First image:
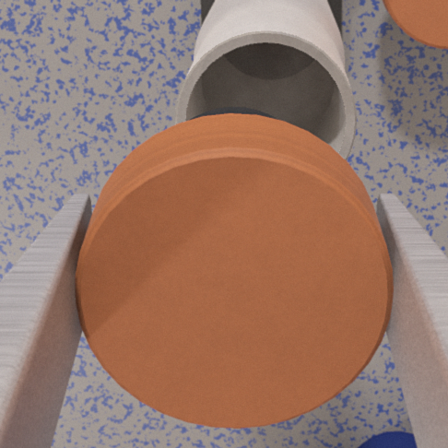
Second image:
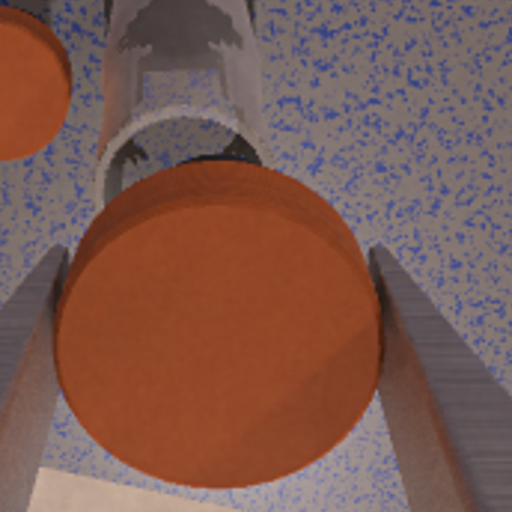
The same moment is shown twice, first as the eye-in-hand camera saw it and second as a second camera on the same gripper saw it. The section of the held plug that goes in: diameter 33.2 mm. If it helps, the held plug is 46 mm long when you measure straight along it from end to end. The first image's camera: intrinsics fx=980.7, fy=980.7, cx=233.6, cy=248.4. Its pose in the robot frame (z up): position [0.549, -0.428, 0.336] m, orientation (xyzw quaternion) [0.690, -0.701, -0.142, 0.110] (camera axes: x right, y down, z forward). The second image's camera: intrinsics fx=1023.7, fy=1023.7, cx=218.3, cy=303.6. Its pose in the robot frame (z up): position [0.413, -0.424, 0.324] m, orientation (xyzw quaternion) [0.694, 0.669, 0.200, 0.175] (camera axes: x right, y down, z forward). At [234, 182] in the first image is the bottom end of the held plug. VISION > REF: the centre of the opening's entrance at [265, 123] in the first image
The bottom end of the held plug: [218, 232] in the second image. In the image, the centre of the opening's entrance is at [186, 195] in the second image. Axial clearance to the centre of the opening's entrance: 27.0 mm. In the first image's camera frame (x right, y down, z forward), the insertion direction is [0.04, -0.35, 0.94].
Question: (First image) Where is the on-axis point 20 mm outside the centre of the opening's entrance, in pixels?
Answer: [264, 147]
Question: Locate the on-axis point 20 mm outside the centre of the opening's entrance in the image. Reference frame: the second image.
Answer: [187, 240]
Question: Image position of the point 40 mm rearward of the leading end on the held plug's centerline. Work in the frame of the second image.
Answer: [218, 335]
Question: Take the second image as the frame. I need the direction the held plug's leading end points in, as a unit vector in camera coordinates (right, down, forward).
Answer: [0.00, -0.43, 0.90]
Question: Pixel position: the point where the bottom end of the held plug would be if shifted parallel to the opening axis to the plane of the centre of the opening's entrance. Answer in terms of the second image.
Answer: [212, 172]
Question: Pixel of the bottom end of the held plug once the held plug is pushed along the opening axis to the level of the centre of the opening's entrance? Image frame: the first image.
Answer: [239, 146]
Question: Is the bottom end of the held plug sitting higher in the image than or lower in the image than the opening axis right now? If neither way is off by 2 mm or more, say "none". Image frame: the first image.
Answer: Lower
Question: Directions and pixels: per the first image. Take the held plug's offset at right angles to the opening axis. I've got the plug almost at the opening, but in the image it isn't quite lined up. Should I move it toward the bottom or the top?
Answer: top
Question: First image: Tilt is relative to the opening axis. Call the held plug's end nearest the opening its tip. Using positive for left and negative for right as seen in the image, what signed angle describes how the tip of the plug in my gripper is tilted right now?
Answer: 2.4°
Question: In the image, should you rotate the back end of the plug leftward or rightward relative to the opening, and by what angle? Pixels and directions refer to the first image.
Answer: Leftward, 2.4°
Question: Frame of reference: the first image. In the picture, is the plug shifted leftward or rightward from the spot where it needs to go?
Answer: It's shifted leftward.
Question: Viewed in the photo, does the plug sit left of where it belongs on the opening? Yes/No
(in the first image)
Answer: Yes
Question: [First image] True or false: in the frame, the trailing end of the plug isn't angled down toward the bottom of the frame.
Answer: False
